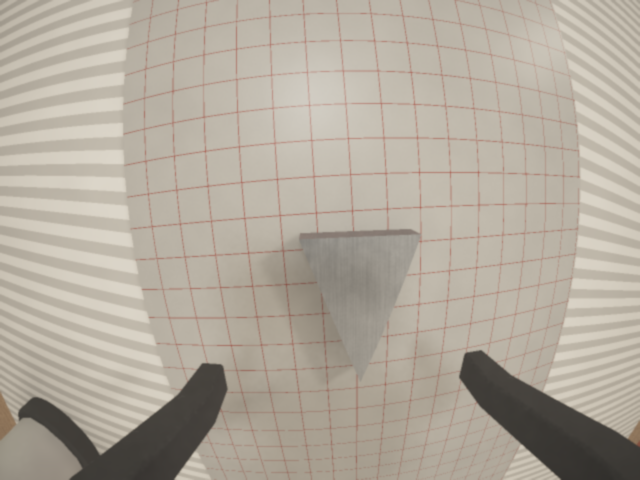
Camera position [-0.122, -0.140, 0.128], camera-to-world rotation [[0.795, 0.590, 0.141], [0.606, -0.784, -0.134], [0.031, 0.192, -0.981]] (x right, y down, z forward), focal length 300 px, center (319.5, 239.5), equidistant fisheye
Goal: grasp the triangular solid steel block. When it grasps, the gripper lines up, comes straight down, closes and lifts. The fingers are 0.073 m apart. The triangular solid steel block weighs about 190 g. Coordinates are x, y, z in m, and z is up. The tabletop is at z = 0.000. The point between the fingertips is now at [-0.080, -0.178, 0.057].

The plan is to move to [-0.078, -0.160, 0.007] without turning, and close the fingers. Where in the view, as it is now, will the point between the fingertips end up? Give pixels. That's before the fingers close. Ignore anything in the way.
[364, 282]

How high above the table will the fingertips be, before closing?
0.007 m

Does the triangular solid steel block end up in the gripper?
Yes.

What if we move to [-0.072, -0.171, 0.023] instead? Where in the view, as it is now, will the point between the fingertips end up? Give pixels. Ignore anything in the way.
[365, 325]

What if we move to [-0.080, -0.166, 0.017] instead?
[355, 299]

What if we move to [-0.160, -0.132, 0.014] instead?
[245, 109]
